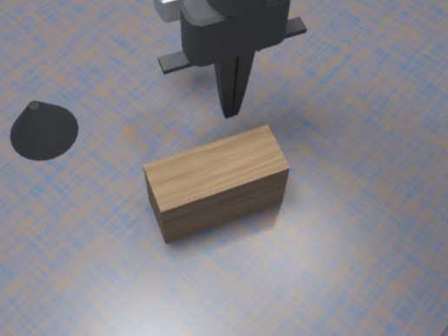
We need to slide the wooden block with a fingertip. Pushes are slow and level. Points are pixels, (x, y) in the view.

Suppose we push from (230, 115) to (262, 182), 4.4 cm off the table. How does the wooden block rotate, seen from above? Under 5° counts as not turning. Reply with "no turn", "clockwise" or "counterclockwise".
clockwise
